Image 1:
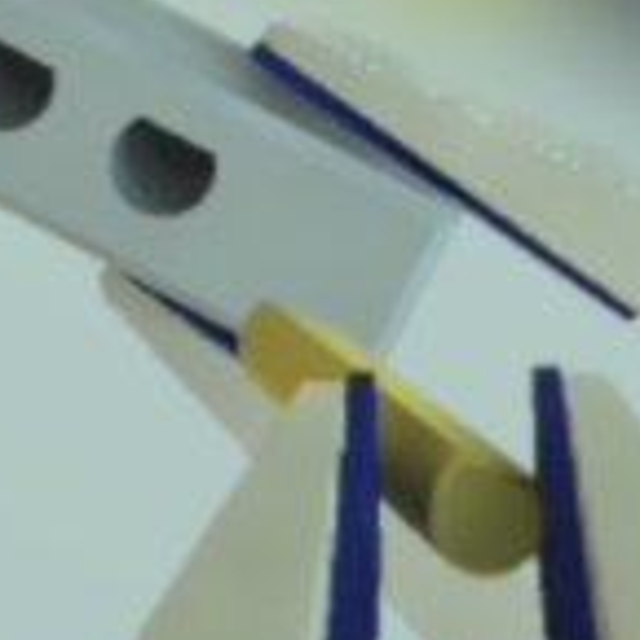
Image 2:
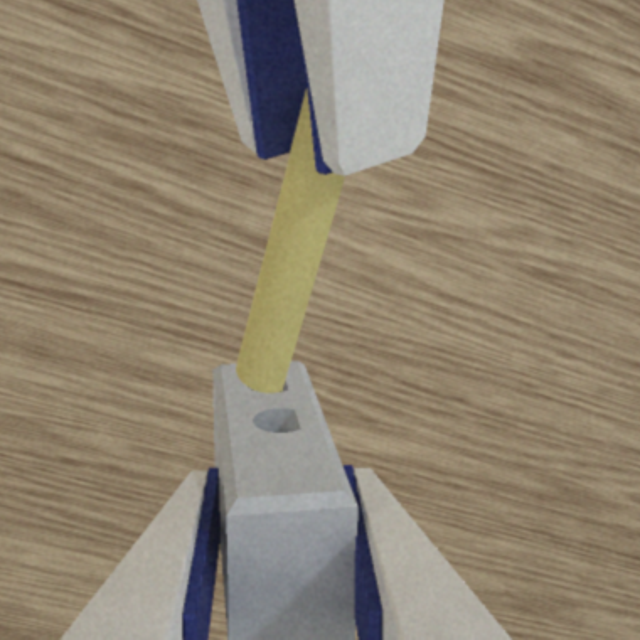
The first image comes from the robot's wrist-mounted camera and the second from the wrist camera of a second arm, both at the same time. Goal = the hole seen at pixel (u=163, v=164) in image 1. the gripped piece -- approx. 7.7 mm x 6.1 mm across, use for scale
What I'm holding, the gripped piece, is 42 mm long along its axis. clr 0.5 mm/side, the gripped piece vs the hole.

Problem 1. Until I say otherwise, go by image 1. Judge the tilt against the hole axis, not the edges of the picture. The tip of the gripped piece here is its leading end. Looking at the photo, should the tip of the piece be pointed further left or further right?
It should be pointed further right.
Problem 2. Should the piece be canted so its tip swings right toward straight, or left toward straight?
Right
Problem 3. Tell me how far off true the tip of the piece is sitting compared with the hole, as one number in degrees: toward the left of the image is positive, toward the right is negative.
22°
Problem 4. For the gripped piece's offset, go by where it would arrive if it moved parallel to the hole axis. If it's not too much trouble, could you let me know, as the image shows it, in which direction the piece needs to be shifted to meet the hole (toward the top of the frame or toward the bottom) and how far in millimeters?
Toward the top of the frame, 10.6 mm
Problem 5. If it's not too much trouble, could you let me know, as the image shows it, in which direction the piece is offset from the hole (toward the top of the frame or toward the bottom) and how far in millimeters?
Toward the bottom of the frame, 10.6 mm
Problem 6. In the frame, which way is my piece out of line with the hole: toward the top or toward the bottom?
bottom
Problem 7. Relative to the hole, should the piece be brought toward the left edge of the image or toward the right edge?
It should be brought toward the left edge.
